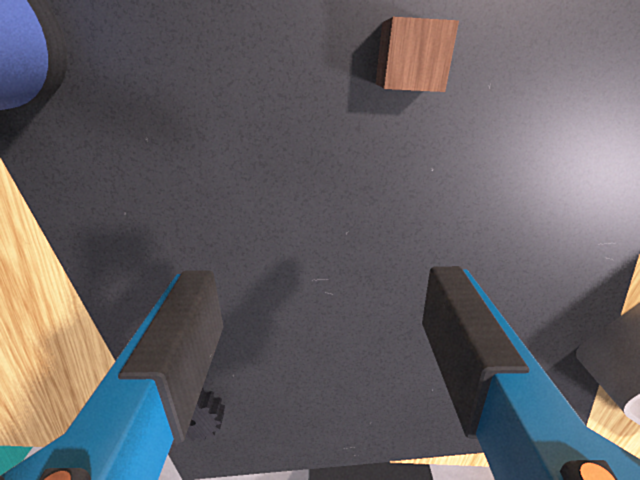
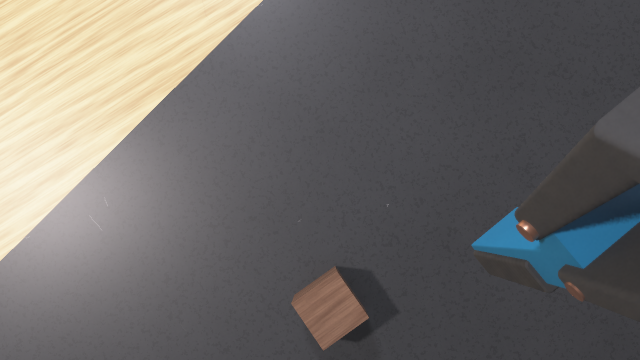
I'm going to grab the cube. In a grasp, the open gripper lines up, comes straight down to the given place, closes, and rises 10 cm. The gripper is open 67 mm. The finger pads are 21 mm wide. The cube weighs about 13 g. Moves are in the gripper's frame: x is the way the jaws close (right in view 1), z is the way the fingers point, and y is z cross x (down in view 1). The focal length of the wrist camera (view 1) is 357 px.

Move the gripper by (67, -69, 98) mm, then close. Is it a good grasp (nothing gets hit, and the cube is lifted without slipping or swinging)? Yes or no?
No

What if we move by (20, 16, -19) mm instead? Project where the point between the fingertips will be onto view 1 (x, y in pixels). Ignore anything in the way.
(391, 379)

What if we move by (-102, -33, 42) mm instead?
(57, 168)
